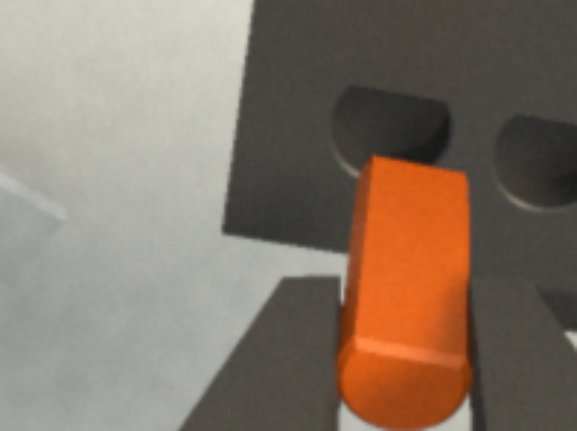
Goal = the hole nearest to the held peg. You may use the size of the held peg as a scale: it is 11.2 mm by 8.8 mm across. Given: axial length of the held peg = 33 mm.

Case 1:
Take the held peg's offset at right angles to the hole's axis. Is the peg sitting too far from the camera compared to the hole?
Yes
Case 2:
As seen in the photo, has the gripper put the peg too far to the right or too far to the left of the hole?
It has put it too far to the right.
